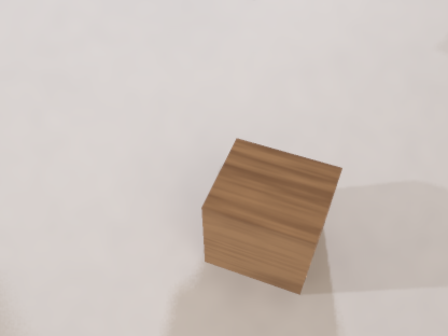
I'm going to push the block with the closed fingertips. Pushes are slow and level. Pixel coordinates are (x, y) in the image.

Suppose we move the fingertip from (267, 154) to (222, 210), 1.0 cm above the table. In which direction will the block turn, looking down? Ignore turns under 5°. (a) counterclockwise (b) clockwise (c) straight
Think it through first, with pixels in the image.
In the image, it goes mostly down.
The center of mass is at (268, 218). Projected to the push's height, it's at (267, 231).
The push's line passes left of the center of mass.
Pushing down, left of the center of mass, turns it counterclockwise.
Answer: a
